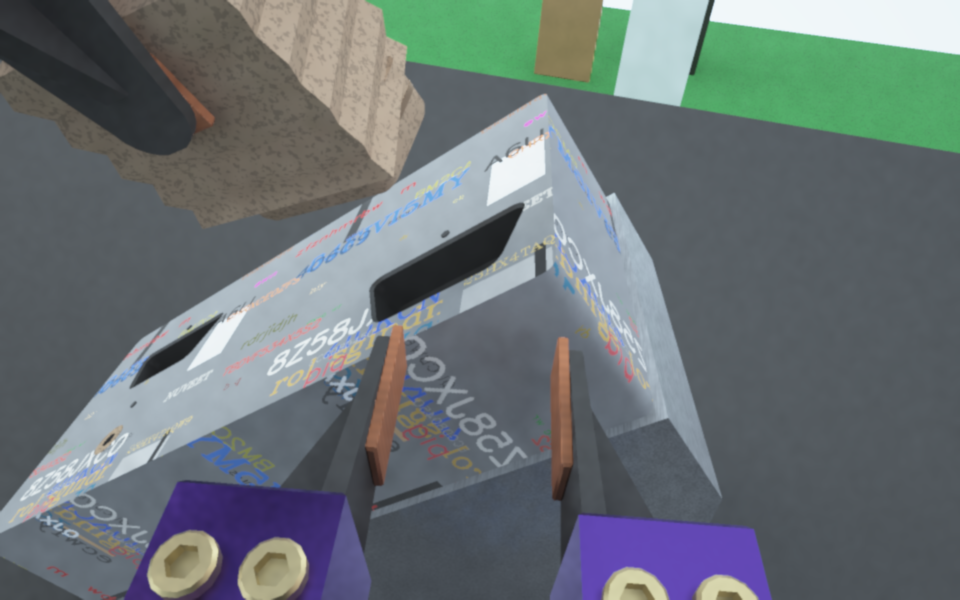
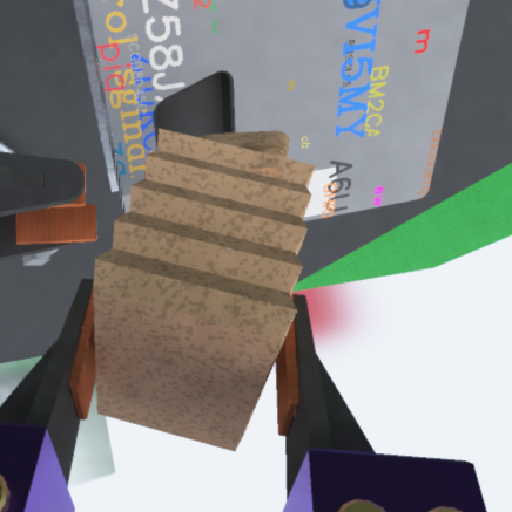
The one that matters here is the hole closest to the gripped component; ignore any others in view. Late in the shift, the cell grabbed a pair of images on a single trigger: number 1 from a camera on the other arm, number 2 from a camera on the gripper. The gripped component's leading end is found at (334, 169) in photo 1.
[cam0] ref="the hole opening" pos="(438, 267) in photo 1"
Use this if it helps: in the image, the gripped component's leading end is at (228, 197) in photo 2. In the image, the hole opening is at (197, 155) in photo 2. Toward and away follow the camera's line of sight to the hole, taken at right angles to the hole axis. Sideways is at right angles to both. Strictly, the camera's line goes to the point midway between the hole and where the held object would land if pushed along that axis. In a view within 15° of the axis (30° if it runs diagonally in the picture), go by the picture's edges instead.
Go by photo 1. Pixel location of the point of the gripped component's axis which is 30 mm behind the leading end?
(191, 32)

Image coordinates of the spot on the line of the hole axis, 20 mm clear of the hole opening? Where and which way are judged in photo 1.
(370, 183)

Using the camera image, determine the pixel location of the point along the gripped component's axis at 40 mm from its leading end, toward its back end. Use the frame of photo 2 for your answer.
(174, 381)

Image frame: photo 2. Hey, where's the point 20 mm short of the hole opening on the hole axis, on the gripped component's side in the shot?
(220, 200)

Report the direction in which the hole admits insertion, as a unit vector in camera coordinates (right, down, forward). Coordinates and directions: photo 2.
[-0.22, -0.58, 0.79]

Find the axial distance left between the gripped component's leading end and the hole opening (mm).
25 mm

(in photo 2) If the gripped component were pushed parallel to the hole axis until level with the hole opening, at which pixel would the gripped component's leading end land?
(197, 140)

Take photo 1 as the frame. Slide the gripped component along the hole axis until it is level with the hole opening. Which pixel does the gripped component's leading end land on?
(422, 274)

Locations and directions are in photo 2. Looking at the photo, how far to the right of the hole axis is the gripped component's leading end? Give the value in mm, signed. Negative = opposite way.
2

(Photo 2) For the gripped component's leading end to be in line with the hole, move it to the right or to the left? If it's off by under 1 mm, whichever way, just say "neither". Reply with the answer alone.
Left

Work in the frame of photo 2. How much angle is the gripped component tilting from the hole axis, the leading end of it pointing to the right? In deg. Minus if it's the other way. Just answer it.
28

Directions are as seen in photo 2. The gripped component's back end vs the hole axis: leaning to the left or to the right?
Left

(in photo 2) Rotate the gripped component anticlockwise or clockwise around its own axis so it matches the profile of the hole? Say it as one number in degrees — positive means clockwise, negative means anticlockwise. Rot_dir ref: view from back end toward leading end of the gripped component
-11

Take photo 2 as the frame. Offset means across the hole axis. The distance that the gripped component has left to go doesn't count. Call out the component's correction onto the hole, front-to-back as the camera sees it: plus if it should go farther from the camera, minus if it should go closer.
+3 mm

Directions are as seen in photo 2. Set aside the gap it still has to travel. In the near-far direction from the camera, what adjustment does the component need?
Move it farther from the camera.

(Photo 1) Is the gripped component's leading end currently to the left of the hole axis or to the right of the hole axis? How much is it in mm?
Left, 3 mm

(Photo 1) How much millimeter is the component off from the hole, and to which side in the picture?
3 mm to the left
